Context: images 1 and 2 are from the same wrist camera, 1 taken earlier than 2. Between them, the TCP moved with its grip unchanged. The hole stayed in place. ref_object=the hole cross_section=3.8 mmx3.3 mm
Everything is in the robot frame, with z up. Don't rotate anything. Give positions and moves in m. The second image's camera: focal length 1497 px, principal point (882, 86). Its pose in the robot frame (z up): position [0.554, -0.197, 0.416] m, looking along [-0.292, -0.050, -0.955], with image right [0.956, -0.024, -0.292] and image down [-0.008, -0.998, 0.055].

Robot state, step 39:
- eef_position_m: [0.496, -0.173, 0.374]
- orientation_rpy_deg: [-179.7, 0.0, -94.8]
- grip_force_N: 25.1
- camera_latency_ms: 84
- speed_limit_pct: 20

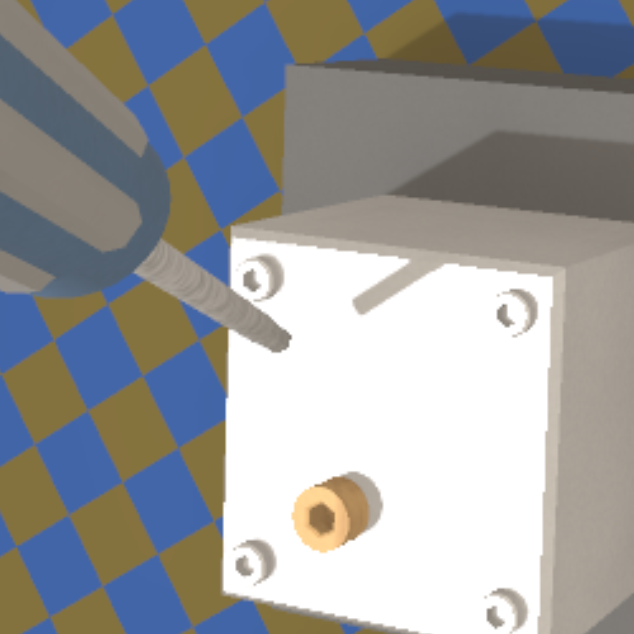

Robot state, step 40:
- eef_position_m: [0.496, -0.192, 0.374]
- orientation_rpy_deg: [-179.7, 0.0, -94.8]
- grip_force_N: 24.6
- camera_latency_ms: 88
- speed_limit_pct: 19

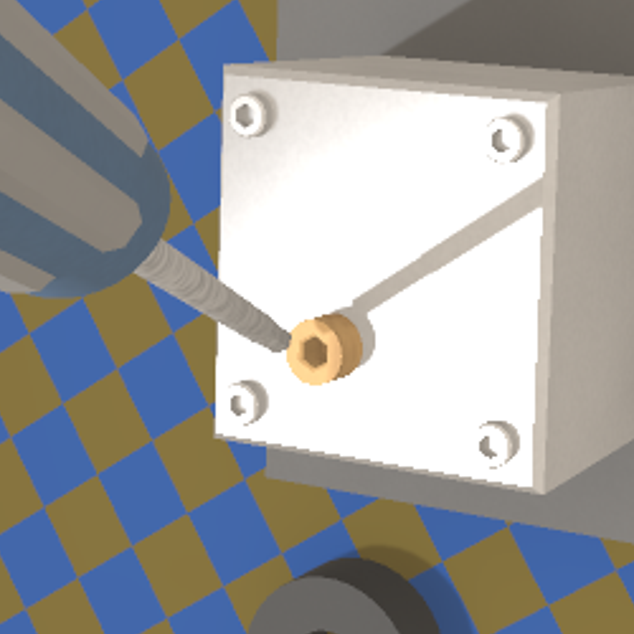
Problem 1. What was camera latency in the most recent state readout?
88 ms

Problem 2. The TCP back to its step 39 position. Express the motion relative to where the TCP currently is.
[0.000, 0.019, 0.000]

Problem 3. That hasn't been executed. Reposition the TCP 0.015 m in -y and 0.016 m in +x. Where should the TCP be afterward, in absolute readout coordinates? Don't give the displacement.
[0.512, -0.207, 0.374]
